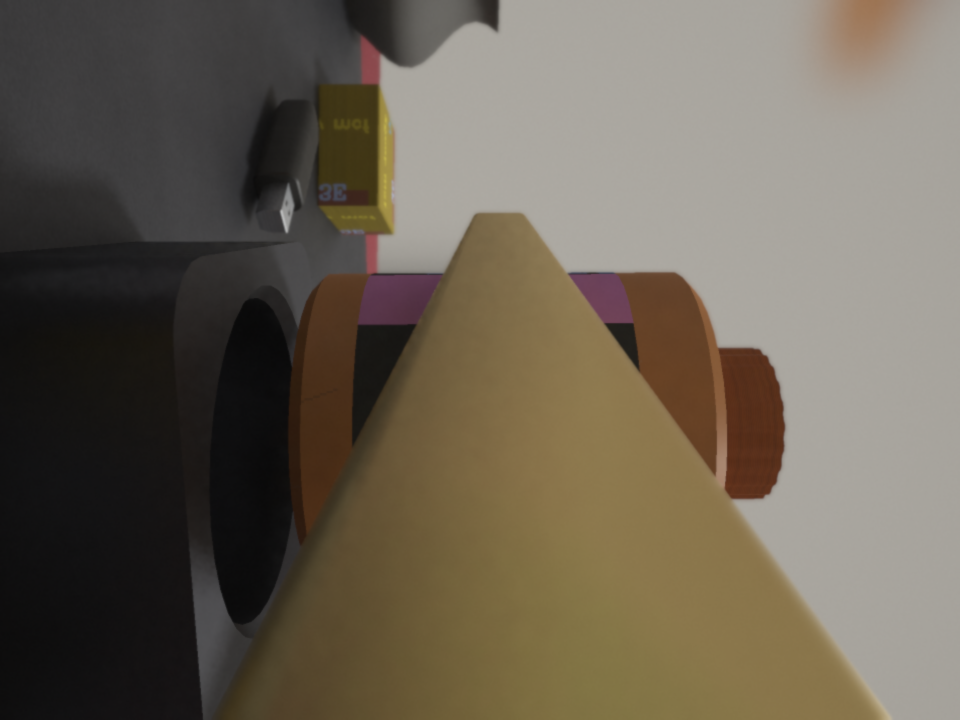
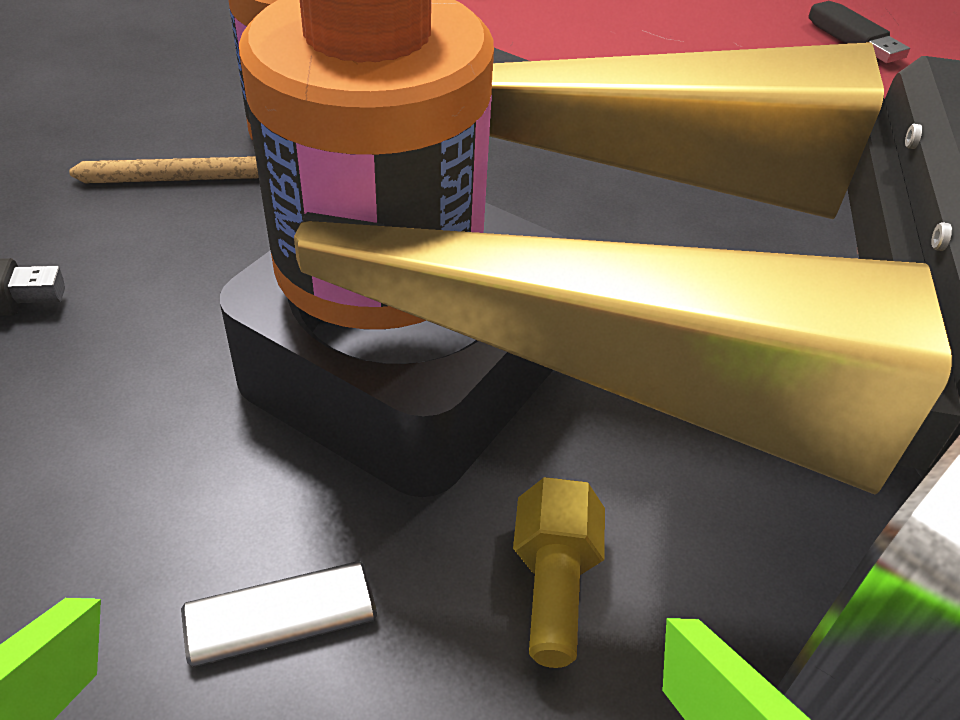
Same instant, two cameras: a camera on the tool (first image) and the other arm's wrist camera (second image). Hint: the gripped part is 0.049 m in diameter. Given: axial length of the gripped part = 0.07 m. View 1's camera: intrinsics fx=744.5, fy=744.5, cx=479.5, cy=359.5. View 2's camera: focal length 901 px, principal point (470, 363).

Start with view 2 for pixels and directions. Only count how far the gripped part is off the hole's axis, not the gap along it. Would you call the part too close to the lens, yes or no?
Yes
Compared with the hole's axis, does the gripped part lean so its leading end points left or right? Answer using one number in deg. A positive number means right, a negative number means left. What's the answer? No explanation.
+0.5
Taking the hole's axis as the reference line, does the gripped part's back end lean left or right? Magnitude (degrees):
0.5 deg left
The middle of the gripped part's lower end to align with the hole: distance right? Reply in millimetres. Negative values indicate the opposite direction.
+5
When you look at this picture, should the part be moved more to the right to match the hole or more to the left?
right
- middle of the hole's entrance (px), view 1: (271, 456)
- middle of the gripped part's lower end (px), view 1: (323, 425)
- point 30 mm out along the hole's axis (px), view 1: (459, 456)
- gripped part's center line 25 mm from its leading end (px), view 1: (477, 424)
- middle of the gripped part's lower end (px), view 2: (378, 264)
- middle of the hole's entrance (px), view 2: (399, 284)
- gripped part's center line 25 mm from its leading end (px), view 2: (374, 175)
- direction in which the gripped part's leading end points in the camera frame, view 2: [-0.04, 0.69, 0.72]
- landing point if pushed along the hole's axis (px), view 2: (379, 289)
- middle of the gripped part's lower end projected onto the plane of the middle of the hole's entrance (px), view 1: (274, 425)
